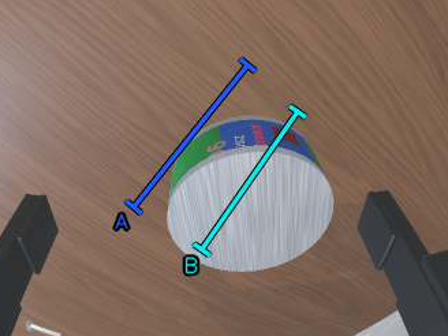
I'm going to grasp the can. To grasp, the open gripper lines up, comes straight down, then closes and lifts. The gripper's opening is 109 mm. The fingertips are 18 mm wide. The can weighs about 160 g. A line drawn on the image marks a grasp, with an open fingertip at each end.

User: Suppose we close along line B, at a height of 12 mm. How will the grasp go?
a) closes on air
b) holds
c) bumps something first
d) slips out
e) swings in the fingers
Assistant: b
